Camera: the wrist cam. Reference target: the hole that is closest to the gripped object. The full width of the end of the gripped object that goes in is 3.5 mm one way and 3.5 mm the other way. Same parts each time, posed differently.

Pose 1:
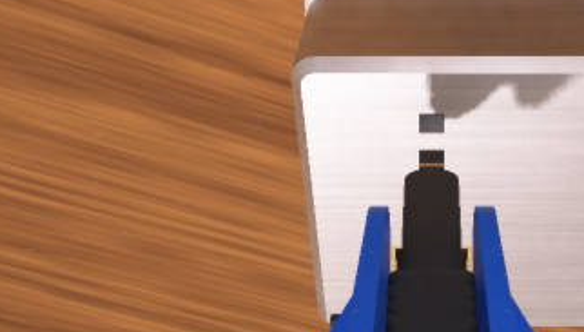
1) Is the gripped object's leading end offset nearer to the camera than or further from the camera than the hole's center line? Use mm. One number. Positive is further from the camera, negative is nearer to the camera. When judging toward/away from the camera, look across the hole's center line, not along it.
0.0
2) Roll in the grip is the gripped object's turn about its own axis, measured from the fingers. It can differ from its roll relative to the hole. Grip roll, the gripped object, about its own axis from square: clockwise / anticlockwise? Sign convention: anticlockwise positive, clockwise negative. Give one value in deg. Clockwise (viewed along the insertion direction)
0.0
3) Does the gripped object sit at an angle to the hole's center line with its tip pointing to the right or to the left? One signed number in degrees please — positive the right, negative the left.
0.0
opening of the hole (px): (431, 123)
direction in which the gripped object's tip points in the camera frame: [0.00, -0.53, 0.85]

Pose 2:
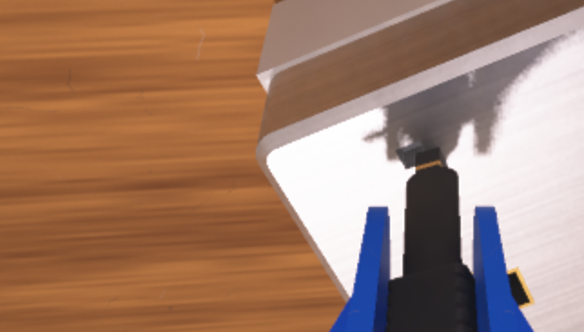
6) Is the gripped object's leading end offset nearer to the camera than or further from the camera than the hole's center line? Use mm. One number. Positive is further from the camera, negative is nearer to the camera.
0.6
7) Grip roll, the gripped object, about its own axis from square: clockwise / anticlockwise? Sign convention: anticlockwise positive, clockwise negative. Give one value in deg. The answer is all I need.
20.8
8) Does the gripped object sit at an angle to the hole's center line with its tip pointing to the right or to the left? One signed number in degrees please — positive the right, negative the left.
5.8
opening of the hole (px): (412, 155)
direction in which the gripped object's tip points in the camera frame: [0.00, -0.53, 0.85]

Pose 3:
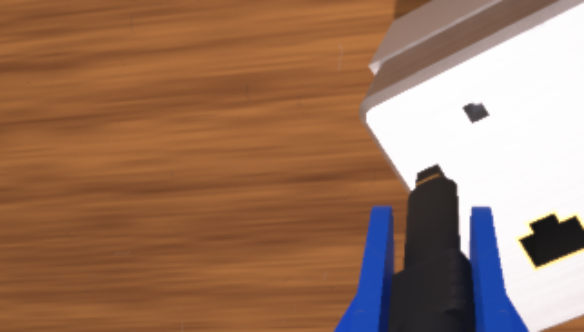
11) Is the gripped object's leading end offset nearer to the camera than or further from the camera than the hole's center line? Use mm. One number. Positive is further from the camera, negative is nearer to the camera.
-2.7
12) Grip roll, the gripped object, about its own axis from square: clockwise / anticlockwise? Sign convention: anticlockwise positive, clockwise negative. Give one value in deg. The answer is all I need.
28.6
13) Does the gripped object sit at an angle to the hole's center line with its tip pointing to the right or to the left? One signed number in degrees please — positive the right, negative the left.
-7.3
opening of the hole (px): (475, 111)
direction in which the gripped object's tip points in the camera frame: [0.01, -0.36, 0.93]

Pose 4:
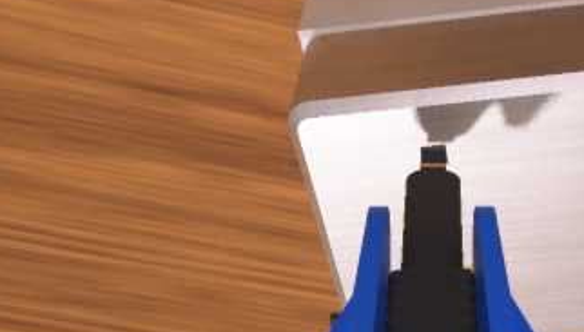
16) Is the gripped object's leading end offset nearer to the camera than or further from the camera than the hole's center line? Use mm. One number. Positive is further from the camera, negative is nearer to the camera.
-2.7
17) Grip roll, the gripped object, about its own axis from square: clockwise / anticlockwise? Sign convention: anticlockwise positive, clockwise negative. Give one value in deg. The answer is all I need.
0.0
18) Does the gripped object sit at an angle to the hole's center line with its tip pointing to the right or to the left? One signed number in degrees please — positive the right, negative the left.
0.5
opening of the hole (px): (434, 155)
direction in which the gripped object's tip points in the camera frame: [0.01, -0.53, 0.85]

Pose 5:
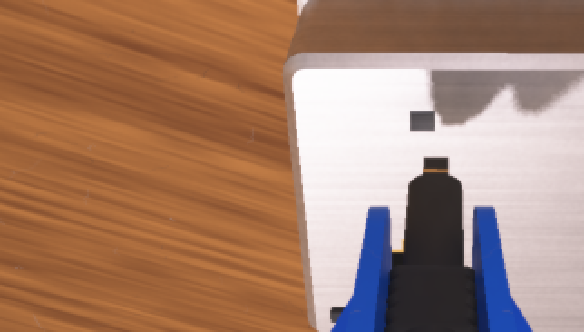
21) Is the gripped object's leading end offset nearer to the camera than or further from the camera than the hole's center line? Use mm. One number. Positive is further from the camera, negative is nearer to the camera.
1.8
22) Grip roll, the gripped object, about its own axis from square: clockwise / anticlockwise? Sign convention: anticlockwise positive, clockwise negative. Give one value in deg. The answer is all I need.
0.0
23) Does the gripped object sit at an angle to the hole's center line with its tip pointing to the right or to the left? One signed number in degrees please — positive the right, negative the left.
1.3
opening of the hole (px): (422, 121)
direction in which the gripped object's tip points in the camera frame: [0.02, -0.46, 0.89]

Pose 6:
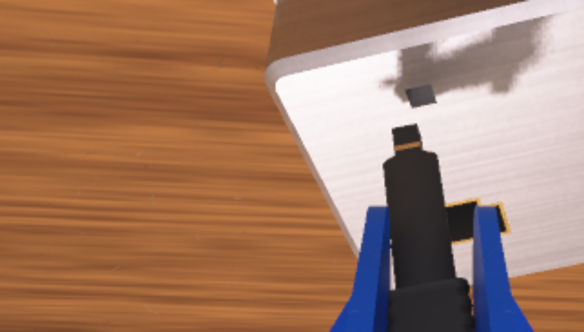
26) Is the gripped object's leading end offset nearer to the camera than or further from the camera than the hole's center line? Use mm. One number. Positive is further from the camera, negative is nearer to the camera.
1.1
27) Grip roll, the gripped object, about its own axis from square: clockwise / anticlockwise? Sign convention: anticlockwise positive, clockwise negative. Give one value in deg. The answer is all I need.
8.7
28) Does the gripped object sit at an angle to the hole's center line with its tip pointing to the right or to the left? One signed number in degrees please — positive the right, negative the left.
-3.8
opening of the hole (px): (421, 96)
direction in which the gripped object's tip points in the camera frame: [-0.13, -0.78, 0.61]

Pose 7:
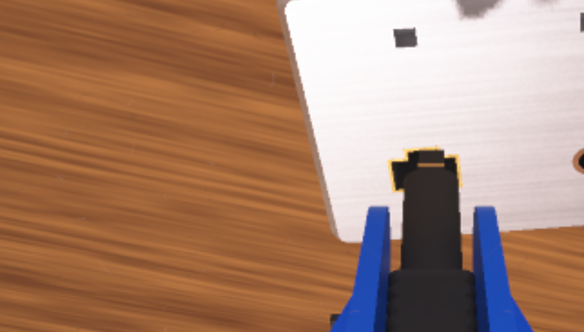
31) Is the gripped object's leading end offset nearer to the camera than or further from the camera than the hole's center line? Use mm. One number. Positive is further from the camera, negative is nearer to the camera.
3.5
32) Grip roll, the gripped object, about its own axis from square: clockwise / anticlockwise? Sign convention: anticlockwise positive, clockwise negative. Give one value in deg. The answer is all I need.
0.0
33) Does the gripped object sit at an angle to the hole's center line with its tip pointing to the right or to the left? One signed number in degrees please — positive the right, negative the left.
-0.1
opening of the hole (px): (405, 38)
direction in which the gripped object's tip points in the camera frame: [0.00, -0.53, 0.85]

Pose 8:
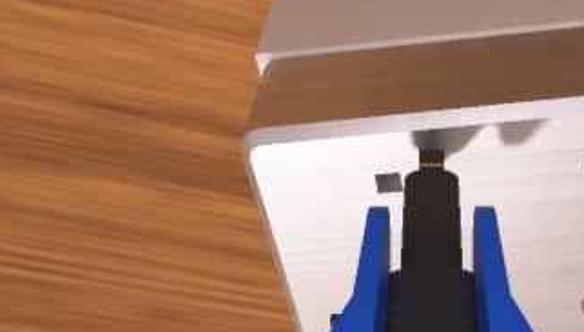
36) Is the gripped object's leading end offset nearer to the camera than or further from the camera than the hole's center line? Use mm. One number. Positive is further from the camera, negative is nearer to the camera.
-5.7
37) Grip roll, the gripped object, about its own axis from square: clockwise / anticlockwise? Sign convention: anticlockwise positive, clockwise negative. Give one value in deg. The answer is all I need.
0.0
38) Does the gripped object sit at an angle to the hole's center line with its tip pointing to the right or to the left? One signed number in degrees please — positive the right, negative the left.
0.7
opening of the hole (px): (388, 183)
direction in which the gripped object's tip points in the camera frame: [0.00, -0.53, 0.85]
